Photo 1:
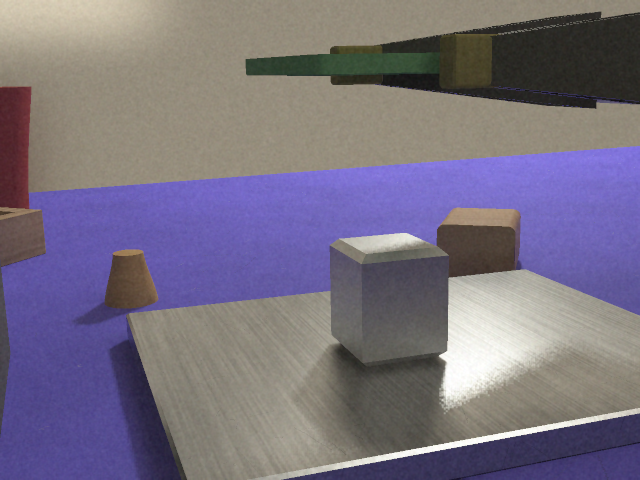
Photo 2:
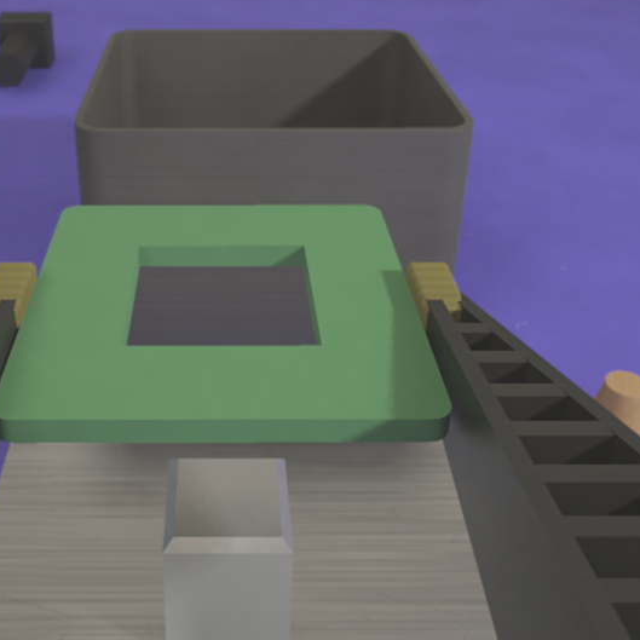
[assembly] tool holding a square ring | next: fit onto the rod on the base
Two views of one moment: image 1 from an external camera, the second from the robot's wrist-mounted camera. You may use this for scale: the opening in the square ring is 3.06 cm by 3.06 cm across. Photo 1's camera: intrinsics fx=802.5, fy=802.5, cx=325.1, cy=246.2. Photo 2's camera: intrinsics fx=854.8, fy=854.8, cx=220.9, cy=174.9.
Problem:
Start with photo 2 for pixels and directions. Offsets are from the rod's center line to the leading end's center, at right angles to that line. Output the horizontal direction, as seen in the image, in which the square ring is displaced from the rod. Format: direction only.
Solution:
left
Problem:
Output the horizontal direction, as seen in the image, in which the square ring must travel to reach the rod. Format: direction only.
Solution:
right
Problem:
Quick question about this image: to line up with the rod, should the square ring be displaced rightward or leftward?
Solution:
It should be displaced rightward.
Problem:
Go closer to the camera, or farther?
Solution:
Farther.
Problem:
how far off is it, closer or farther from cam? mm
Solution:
closer, 2.0 mm
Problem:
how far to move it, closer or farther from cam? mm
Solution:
farther, 2.0 mm
